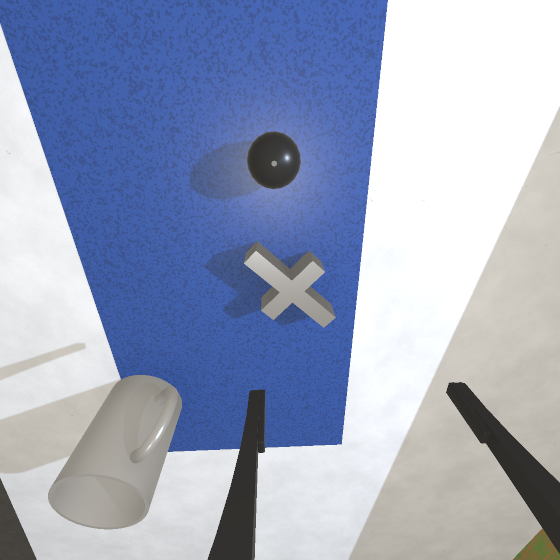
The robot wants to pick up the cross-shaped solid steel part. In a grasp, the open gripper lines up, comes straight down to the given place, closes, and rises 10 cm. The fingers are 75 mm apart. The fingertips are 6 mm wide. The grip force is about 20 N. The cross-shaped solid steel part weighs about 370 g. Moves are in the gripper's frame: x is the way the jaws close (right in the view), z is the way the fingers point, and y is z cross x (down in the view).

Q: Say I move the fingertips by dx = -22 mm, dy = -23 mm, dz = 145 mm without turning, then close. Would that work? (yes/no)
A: no
